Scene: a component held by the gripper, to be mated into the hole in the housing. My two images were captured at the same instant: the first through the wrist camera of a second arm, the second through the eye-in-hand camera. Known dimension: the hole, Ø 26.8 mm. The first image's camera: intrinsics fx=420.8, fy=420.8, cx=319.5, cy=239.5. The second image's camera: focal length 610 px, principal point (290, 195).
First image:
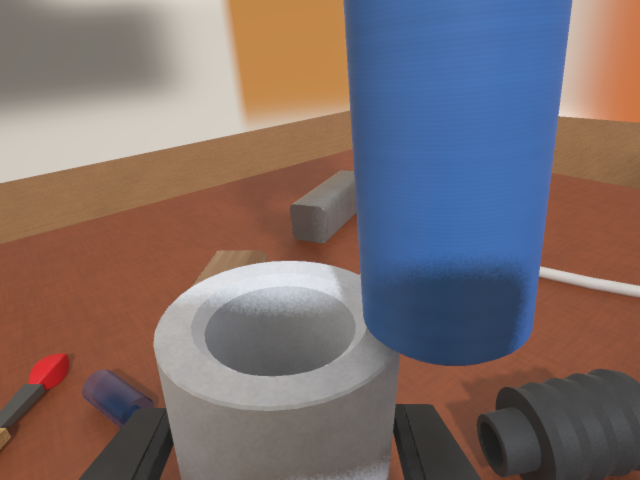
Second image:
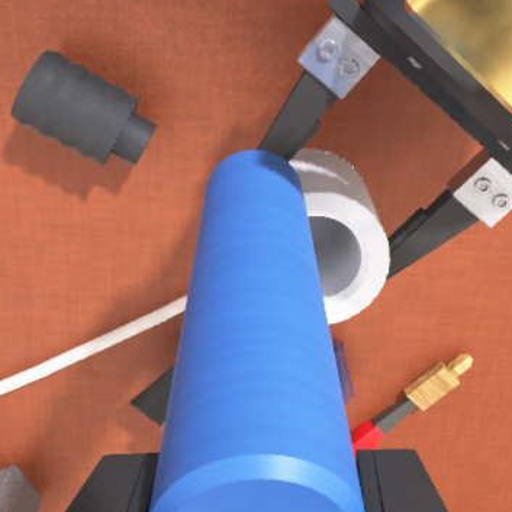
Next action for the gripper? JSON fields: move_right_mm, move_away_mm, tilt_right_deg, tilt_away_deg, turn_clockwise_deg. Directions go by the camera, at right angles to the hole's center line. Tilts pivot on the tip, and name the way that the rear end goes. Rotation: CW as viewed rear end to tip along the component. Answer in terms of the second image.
{"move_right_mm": 17.1, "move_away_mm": 22.0, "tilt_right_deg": -3, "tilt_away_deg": -5, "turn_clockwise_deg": 0}
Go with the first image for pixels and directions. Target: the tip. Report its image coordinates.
(443, 320)
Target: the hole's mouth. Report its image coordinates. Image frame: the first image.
(280, 315)
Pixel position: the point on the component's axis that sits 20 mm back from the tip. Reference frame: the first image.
(446, 205)
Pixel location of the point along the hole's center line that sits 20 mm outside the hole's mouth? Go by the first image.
(275, 209)
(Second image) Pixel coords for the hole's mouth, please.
(316, 261)
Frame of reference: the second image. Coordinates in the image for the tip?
(254, 192)
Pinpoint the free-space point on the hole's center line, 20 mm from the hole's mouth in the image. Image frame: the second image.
(320, 294)
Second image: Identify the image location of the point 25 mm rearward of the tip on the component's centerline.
(254, 234)
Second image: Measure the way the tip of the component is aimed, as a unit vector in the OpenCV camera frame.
[-0.06, -0.40, 0.91]
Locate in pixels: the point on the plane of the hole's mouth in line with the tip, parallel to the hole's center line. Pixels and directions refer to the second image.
(254, 190)
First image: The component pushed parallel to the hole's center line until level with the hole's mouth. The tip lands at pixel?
(441, 331)
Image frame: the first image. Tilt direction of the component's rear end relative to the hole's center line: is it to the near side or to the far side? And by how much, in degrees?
1° to the far side
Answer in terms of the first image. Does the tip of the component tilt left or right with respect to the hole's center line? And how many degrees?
5° right
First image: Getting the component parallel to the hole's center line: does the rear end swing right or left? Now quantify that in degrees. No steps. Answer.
5° right
